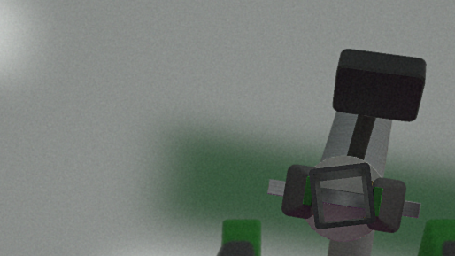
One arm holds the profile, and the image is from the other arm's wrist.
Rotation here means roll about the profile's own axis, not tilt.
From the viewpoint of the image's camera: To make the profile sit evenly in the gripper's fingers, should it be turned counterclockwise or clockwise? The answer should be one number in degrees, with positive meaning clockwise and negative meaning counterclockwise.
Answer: 16
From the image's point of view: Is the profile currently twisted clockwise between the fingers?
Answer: No
